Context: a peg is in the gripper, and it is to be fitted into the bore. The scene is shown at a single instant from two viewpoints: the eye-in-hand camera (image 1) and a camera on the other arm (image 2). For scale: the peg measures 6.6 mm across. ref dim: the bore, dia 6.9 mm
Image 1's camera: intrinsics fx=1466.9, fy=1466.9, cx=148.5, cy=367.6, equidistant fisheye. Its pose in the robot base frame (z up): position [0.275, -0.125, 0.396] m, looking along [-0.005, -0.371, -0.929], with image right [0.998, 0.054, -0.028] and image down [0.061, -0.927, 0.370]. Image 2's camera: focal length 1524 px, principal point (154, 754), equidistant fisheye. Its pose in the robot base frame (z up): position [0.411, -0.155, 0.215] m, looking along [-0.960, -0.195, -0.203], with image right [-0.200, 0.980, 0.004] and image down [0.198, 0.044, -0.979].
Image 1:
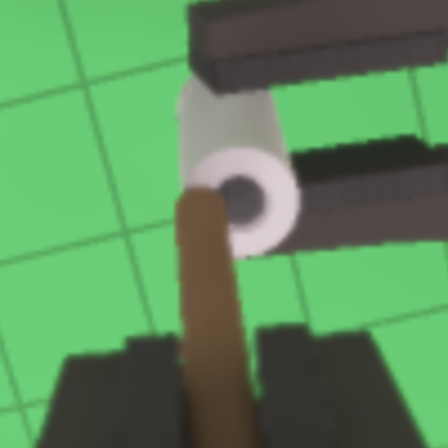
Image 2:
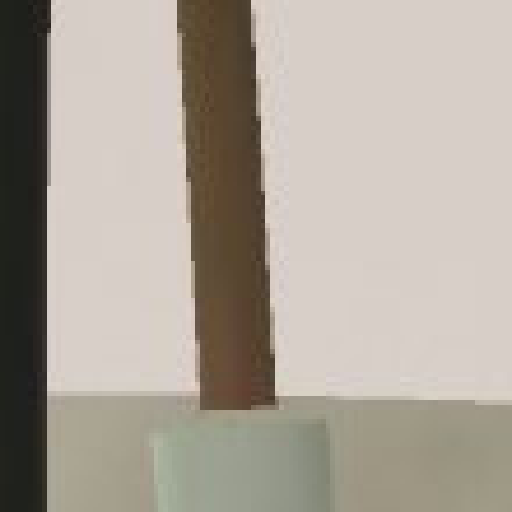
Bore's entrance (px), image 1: (239, 202)
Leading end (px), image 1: (199, 210)
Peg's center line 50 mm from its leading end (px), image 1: (218, 381)
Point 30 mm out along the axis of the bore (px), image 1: (253, 300)
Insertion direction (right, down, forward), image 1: [0.01, -0.46, 0.89]
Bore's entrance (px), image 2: (239, 426)
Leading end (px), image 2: (238, 408)
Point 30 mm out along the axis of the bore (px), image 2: (206, 77)
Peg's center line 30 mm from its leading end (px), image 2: (218, 71)
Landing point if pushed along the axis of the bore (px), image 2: (240, 426)
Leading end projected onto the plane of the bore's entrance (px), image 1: (199, 205)
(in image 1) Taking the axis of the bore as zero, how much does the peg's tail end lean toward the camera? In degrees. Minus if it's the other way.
2
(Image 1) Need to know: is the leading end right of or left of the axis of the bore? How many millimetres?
Left, 5.1 mm
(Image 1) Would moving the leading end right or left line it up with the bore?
Right
